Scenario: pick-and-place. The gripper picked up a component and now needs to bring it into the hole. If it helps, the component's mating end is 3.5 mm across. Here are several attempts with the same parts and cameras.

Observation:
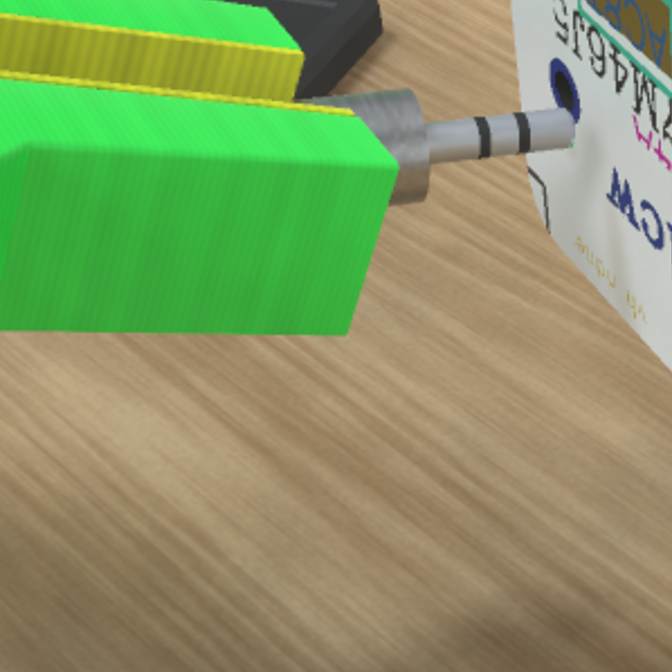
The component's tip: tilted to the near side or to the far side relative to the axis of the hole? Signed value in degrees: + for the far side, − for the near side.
-1.9

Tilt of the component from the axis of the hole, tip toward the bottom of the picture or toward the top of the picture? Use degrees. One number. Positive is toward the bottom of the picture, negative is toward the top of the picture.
11.1
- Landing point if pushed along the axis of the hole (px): (598, 118)

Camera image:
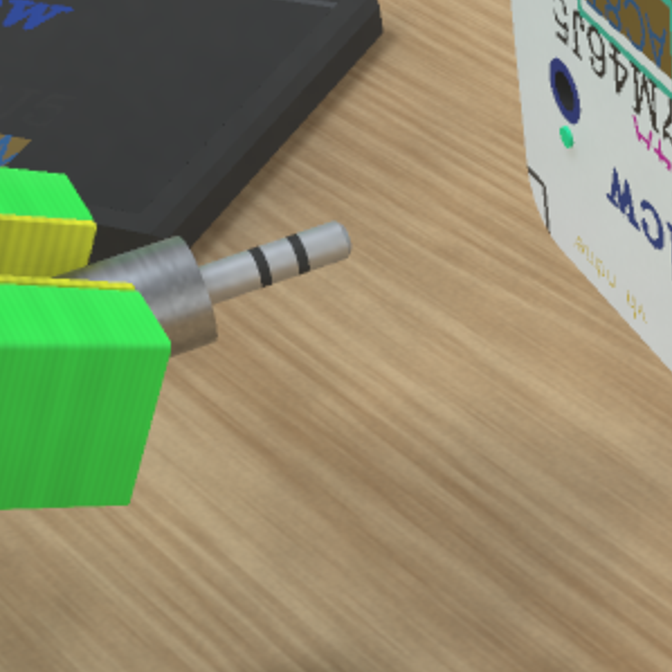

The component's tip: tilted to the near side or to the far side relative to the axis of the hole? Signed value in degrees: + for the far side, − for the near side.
0.0

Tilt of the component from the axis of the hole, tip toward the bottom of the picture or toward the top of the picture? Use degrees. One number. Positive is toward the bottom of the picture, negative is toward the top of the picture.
-0.1
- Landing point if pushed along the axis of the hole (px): (574, 160)

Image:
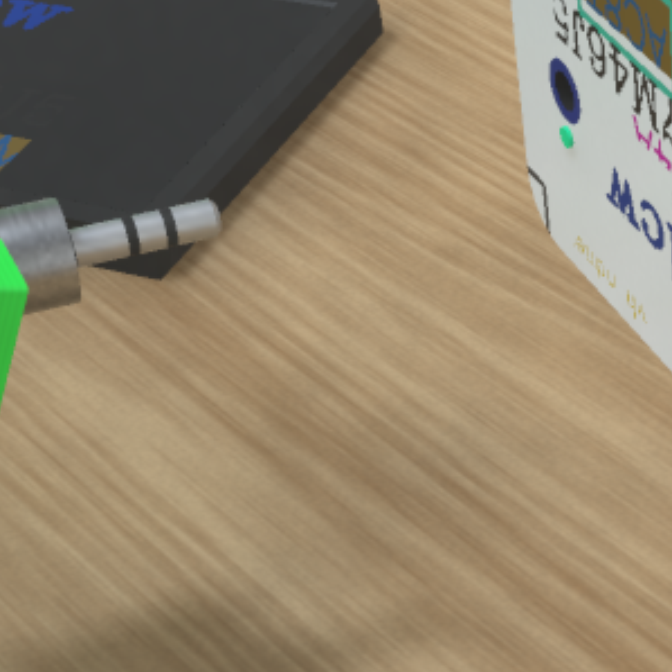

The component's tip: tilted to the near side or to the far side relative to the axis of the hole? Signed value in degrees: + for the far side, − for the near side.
-0.6

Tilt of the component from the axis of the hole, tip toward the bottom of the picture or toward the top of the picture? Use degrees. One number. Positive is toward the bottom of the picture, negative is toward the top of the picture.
5.7
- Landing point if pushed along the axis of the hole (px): (513, 118)

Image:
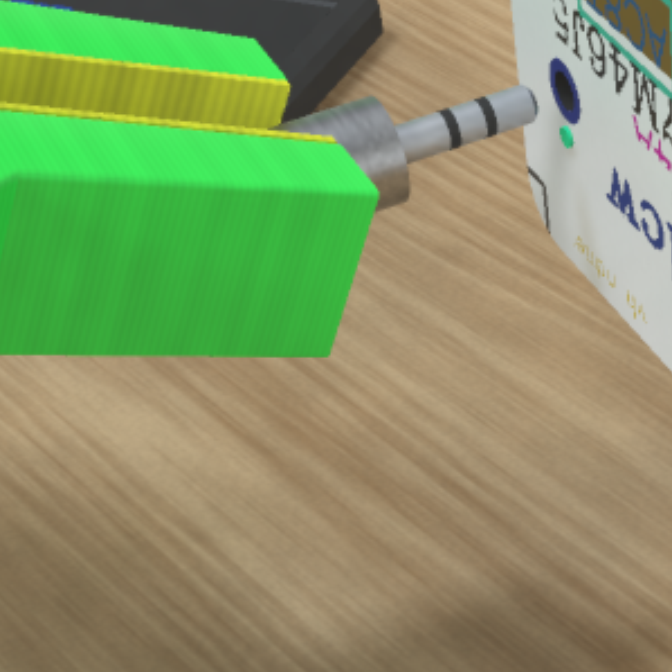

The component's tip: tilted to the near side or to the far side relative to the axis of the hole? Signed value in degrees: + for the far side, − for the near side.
0.0

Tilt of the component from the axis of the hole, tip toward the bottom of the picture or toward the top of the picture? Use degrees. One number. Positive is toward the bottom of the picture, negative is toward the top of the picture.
0.0
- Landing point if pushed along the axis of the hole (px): (564, 91)
